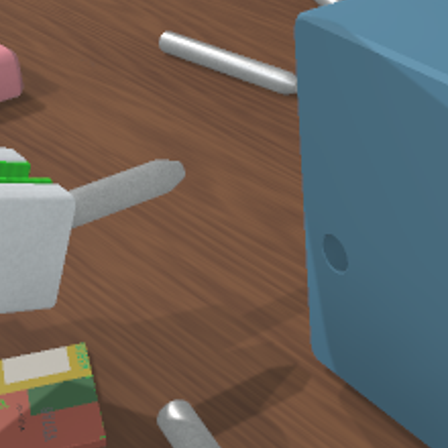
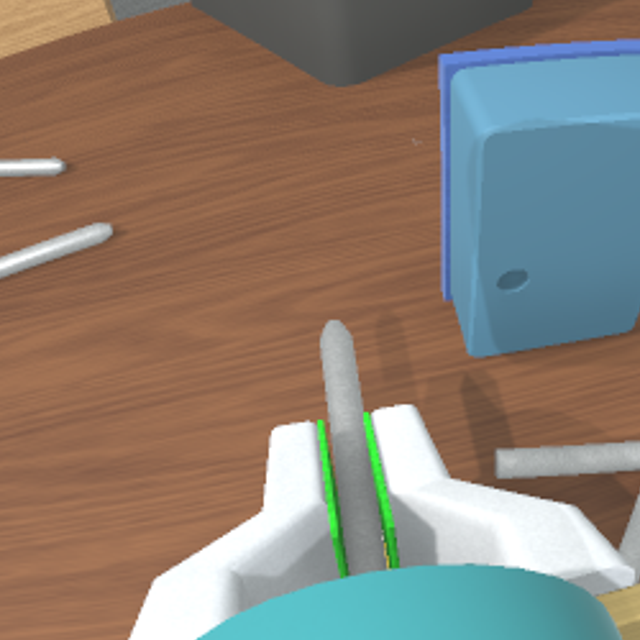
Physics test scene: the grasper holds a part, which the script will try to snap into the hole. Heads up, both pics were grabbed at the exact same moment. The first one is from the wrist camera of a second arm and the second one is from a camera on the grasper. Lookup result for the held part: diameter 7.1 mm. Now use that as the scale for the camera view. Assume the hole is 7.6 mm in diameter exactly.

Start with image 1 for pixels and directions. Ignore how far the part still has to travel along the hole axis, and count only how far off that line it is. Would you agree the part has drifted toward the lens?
No
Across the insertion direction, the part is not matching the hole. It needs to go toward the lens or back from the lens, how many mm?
Toward the lens, 34.1 mm.
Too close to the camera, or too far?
Too far.
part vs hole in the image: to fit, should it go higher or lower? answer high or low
low
